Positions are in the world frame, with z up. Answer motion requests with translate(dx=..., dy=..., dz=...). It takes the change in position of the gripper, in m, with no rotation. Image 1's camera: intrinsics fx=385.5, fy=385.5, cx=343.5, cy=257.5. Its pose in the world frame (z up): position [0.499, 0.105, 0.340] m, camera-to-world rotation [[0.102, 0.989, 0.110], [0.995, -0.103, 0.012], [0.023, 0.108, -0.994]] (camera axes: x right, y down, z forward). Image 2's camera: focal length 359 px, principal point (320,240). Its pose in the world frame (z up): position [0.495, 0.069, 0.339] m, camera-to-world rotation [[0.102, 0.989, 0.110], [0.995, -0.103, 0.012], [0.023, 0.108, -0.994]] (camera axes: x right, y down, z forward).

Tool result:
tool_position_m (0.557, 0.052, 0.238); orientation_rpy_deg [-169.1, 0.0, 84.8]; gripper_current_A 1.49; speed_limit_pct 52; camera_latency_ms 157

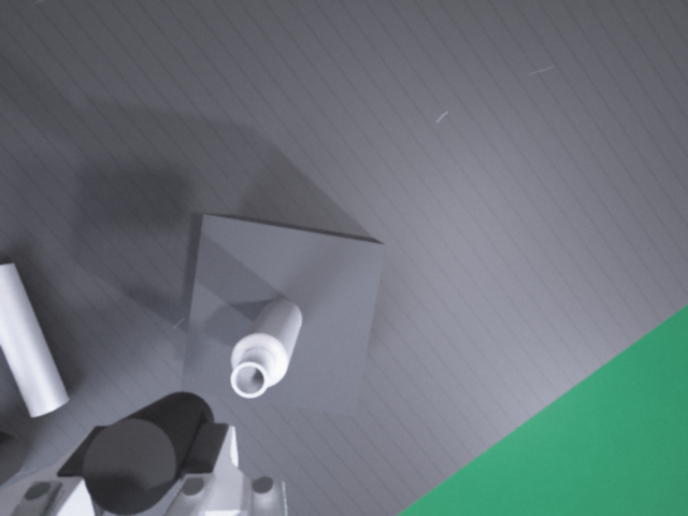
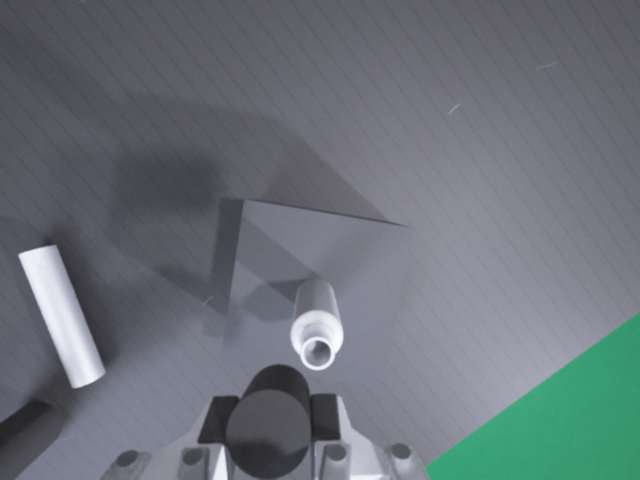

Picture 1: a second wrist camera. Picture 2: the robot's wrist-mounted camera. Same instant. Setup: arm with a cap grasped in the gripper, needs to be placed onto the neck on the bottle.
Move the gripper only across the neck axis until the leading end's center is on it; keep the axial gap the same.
translate(dx=0.002, dy=0.013, dz=0.000)
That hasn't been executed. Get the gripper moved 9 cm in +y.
translate(dx=0.000, dy=0.090, dz=0.000)
